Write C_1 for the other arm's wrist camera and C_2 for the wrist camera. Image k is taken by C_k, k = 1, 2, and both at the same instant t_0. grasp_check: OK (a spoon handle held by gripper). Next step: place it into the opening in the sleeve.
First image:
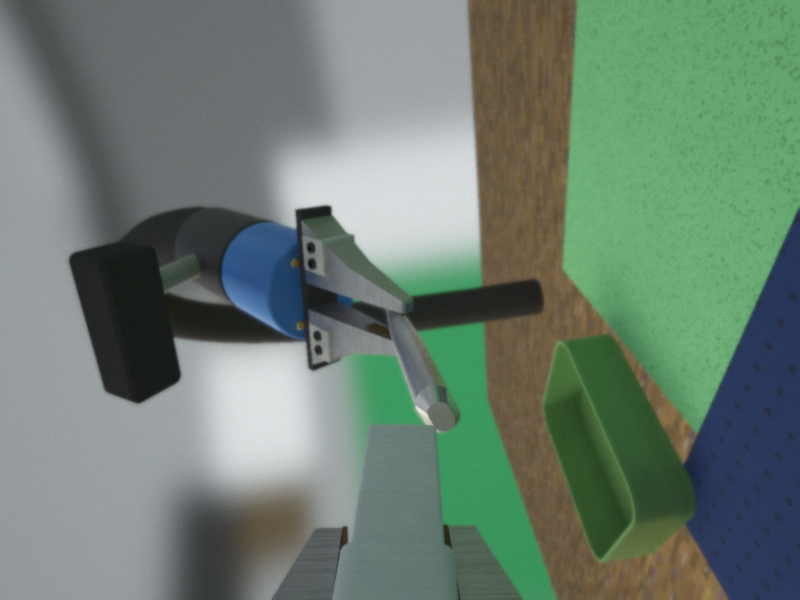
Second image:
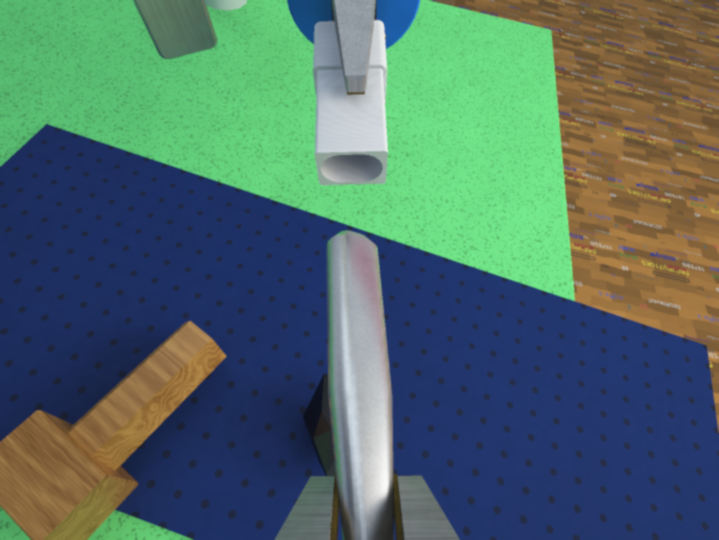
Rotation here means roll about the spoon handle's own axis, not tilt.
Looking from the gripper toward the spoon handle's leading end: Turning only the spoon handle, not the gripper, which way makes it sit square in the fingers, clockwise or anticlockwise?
anticlockwise
